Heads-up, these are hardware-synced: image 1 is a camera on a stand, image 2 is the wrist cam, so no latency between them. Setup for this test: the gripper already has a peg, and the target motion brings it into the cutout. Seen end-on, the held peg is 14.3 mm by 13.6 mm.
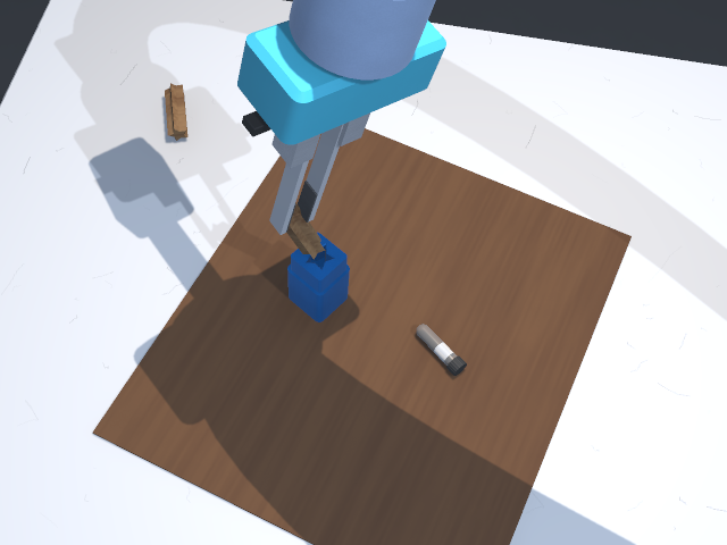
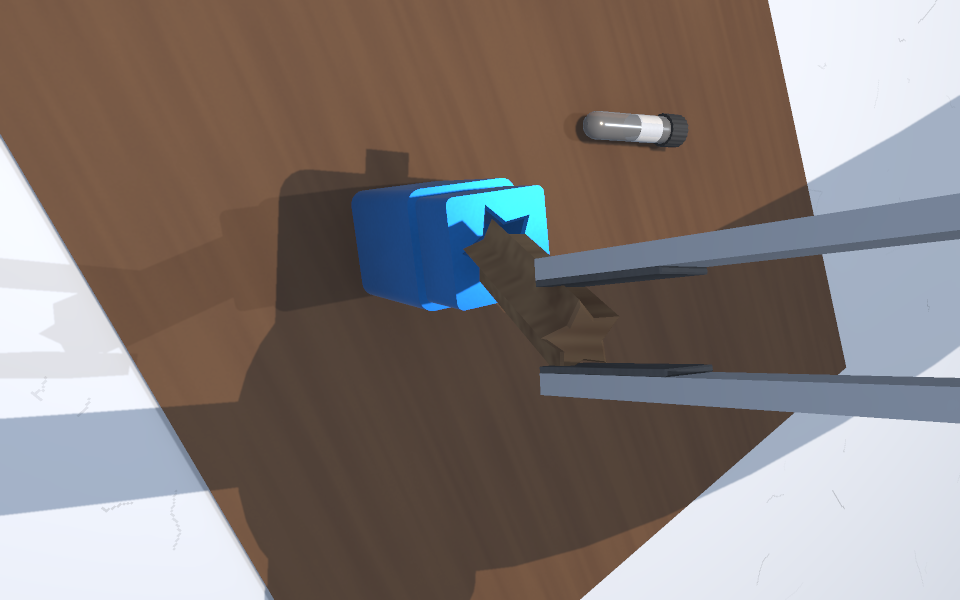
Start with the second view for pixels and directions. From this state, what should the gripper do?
Tilt the peg's rear end 18° up in the image and 10° away from the camera, pivoting on its tip. Turn it 11° counterclockwise, as seen from its rear end. Move the peg 1 mm up in the image and 4 mm away from the camera. Then slide it straight in.
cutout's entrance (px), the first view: [318, 256]
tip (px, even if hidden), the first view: [314, 249]
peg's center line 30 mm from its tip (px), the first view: [296, 224]
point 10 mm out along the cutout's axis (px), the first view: [319, 247]
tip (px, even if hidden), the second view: [494, 250]
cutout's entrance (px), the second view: [501, 246]
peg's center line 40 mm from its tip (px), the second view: [574, 332]
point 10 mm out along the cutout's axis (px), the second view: [527, 249]
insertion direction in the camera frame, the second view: [-0.52, -0.11, 0.85]
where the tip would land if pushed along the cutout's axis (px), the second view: [486, 249]
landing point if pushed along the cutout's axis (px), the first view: [314, 252]
